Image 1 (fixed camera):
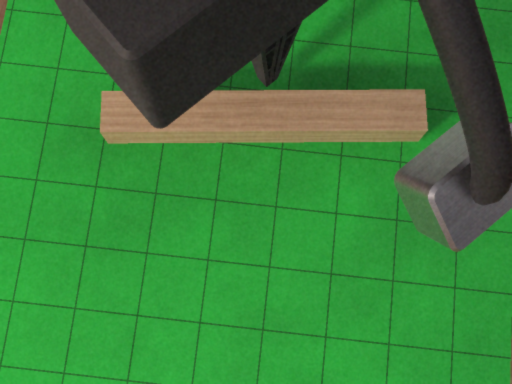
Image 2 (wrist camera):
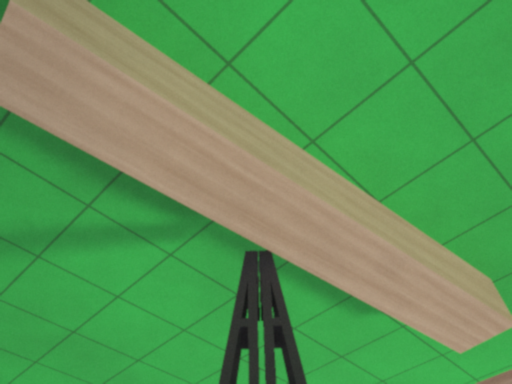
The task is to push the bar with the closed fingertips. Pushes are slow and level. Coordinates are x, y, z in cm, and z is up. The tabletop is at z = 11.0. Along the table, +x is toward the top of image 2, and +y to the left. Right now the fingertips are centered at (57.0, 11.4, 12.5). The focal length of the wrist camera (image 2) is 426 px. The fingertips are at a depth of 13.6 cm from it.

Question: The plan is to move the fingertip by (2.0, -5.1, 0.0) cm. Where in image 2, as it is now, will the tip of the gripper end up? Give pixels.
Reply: (433, 208)

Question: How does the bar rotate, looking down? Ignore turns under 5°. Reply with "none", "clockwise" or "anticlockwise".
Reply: anticlockwise

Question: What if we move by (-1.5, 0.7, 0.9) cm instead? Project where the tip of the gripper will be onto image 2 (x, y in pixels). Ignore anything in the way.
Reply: (238, 312)
